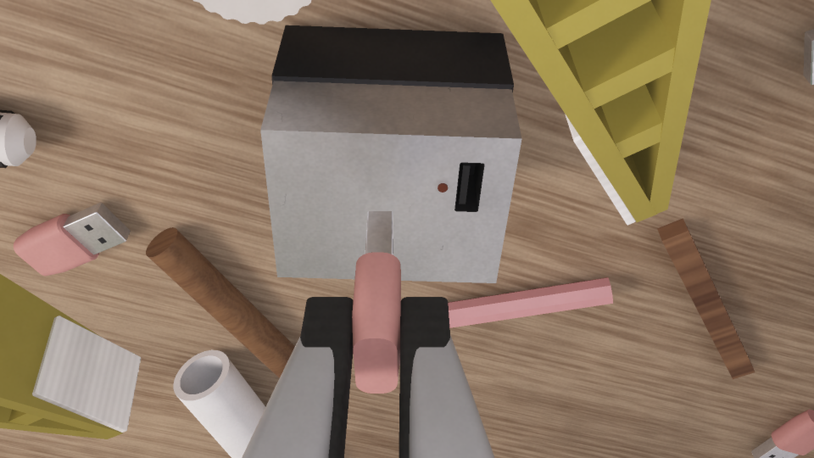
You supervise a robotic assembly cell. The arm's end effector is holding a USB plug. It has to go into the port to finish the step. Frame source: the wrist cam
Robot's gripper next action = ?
Turn the USB plug 2° clockwise, as seen from its tail end. Move the USB plug 16.9 mm right. Then push it straight in.
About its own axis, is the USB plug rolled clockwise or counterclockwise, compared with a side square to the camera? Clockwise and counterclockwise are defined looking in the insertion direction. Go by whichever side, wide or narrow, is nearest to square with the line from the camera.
Counterclockwise
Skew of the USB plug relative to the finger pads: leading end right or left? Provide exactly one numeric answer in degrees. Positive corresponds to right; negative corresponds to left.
0
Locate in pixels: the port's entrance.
(469, 188)
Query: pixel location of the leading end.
(381, 235)
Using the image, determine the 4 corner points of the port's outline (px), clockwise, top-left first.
(459, 162), (484, 163), (478, 212), (454, 211)
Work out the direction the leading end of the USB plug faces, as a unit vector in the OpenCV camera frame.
[0.00, -0.67, 0.74]
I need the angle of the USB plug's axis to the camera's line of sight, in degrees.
43°
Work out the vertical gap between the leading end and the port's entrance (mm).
12.7 mm
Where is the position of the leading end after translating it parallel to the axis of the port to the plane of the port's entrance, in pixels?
(382, 191)
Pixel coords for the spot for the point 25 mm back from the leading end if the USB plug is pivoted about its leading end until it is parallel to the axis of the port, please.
(376, 342)
